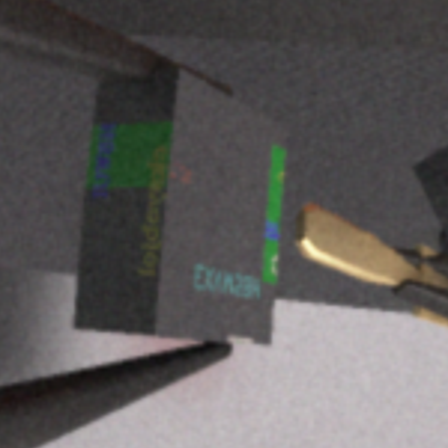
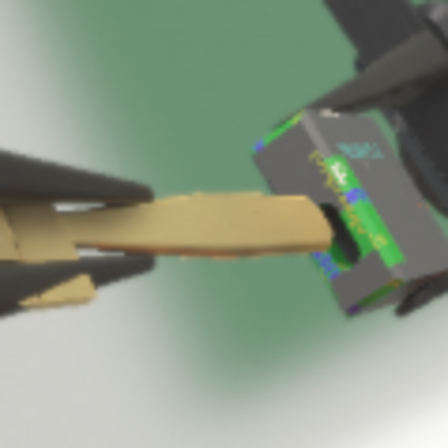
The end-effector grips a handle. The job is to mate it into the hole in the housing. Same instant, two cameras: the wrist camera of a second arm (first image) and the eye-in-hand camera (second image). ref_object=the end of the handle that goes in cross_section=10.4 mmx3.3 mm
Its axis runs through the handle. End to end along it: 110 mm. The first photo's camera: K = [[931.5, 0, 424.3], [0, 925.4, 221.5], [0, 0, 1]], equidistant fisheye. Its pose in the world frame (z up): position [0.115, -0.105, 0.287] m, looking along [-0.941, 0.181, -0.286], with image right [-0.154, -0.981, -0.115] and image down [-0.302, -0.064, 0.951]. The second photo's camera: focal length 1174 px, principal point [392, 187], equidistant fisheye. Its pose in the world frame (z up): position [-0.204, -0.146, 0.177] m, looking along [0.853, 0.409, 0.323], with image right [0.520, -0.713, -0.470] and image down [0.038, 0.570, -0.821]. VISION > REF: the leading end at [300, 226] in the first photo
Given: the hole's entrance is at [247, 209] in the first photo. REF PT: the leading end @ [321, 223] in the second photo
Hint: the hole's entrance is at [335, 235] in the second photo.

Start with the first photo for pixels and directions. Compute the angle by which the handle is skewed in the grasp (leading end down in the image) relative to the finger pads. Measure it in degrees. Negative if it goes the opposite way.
0

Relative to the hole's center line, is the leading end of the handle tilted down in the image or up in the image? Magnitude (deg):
up, 2 degrees

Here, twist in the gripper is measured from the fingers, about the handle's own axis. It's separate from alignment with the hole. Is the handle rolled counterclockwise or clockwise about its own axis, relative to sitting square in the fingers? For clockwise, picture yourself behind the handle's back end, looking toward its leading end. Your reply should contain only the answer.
counterclockwise

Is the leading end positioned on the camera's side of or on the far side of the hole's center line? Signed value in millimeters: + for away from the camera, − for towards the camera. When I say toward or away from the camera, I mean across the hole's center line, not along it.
-4.1

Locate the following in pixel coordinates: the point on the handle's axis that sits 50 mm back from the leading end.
[389, 267]

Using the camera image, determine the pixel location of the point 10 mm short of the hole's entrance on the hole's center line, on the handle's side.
[273, 219]

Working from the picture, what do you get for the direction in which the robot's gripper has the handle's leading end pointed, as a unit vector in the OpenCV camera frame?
[-0.29, -0.20, -0.94]

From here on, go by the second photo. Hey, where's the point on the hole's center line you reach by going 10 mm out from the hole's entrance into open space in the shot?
[313, 238]

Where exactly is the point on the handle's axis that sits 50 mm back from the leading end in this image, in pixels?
[161, 227]

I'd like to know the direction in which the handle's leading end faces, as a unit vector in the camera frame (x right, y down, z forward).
[0.37, 0.02, 0.93]

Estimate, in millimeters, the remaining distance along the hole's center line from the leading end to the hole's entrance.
13.1 mm

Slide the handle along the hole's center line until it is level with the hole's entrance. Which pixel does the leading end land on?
[350, 220]

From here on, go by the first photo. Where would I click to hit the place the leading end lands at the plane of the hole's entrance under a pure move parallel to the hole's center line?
[268, 214]

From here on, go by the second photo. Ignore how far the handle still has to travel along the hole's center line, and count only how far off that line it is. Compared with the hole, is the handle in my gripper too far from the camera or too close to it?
It's too close to the camera.

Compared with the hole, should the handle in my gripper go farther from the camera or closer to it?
It should go farther from the camera.

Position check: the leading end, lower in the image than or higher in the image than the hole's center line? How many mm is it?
higher, 2.4 mm

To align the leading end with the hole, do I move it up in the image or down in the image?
down

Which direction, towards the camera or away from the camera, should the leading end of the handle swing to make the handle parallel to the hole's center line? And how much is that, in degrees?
away, 1 degree
